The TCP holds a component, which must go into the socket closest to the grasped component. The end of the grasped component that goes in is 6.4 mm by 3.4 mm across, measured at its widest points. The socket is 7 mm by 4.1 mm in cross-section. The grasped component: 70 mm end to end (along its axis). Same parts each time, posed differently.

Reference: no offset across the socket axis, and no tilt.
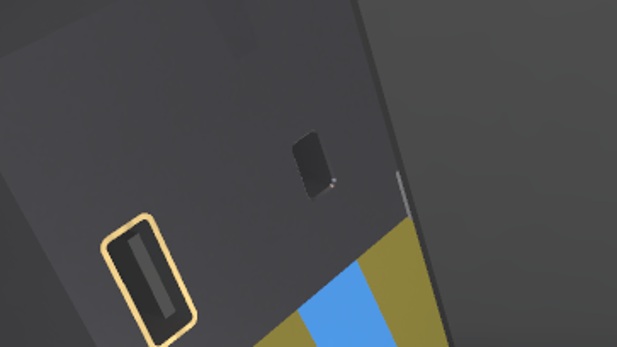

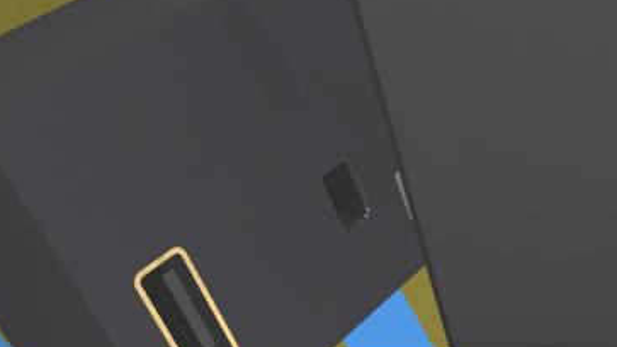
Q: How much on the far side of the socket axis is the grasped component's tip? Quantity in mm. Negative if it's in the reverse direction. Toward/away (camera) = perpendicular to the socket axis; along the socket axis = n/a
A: -0.7

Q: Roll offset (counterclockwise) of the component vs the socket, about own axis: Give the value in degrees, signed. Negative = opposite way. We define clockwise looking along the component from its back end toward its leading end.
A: +4

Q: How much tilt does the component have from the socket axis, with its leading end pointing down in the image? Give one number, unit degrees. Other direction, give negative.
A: -6

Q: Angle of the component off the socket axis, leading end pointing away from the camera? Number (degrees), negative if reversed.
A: -4
